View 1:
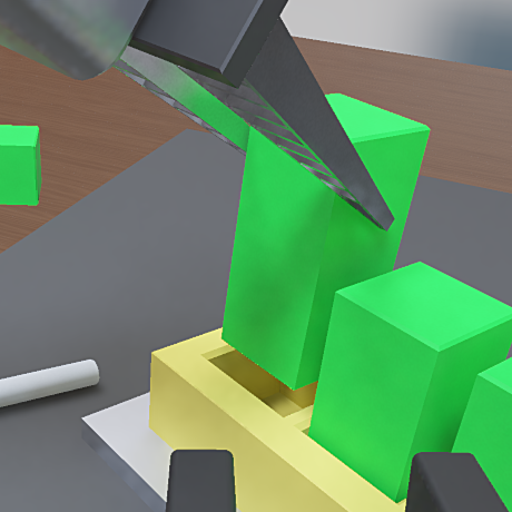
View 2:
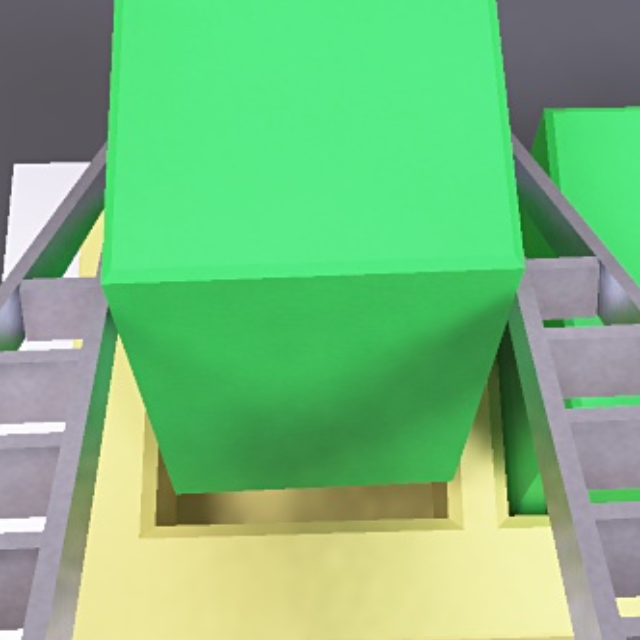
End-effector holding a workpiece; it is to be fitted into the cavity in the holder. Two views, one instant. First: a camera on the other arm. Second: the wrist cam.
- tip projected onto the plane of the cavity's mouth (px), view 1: (291, 367)
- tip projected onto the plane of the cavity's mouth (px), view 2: (311, 365)
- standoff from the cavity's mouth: 7.0 mm
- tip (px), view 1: (294, 351)
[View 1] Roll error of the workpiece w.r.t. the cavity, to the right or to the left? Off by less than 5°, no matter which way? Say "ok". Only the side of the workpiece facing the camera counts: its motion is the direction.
ok
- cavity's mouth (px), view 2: (301, 371)
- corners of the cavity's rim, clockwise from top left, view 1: (207, 355), (289, 325), (367, 375), (283, 413)
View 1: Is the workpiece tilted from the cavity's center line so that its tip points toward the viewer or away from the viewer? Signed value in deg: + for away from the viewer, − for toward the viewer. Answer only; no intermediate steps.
-1.3
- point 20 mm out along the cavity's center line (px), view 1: (294, 320)
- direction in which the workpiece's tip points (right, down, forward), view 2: [-0.04, 0.53, 0.85]
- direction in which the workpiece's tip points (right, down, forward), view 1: [-0.10, 0.81, 0.57]
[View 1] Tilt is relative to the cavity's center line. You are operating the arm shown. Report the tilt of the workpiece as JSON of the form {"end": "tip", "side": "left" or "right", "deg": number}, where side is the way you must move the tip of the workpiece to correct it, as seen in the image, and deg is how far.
{"end": "tip", "side": "right", "deg": 1.8}
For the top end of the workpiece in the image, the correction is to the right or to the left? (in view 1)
left
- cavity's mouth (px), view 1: (287, 365)
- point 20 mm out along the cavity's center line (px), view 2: (299, 334)
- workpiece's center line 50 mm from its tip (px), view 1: (319, 225)
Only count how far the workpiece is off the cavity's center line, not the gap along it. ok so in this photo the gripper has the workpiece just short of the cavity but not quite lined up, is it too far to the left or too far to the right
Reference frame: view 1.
too far to the right
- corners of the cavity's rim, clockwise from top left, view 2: (165, 239), (435, 234), (449, 515), (153, 524)
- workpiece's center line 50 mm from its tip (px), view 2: (310, 224)
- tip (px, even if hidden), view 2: (311, 353)
